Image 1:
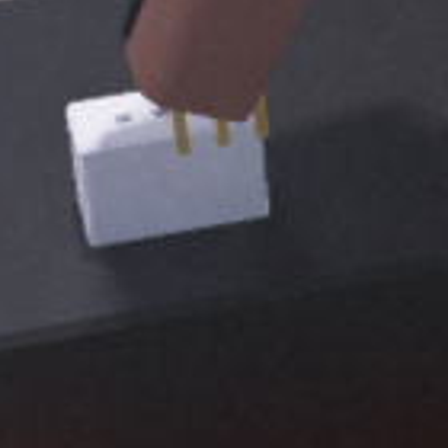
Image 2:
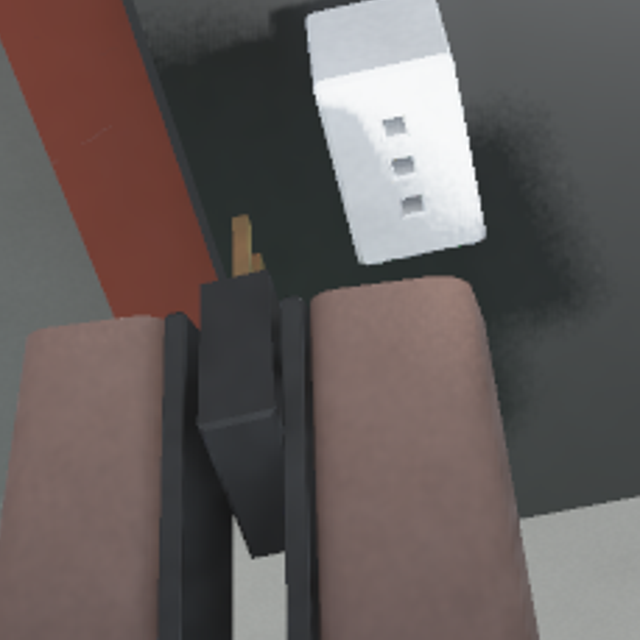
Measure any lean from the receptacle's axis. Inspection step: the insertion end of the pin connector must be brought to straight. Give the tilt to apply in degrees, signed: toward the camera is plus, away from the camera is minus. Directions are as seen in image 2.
2°
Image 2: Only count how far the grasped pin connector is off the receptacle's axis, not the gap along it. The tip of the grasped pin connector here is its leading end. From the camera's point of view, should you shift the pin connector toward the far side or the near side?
The near side
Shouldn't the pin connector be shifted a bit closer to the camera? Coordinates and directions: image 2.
Yes
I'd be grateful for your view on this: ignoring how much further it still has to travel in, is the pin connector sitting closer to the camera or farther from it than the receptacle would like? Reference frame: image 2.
farther
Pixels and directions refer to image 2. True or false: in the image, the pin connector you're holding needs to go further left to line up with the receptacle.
False
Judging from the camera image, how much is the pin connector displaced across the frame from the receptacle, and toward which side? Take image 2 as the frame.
11.3 mm toward the left
